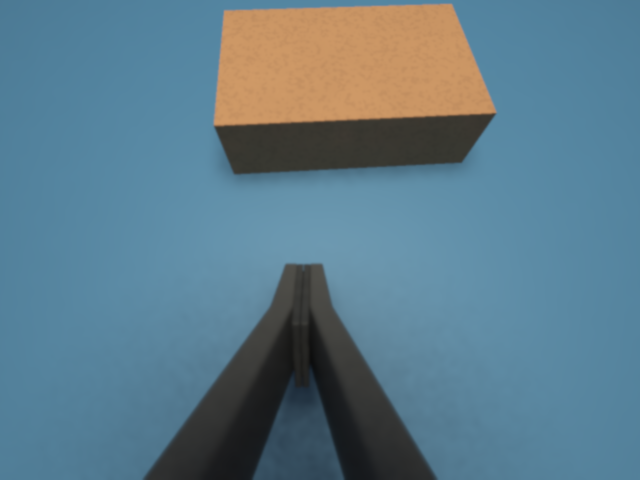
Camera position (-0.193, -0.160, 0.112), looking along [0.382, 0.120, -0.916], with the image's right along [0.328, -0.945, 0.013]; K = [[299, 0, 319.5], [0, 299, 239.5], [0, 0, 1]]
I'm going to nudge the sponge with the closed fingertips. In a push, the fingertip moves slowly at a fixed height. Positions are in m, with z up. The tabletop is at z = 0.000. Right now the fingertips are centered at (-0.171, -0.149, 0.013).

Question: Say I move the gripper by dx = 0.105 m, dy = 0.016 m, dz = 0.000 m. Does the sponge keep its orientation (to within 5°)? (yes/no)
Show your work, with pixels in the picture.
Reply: The push goes from (304, 292) to (350, 76).
In the picture, it goes mostly up.
The center of mass is at (344, 87).
The push's line passes through the center of mass.
Pushing up, through the center of mass, slides it with almost no turn.
Answer: yes

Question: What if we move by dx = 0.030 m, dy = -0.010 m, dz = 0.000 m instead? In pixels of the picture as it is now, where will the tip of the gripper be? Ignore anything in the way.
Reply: (357, 226)
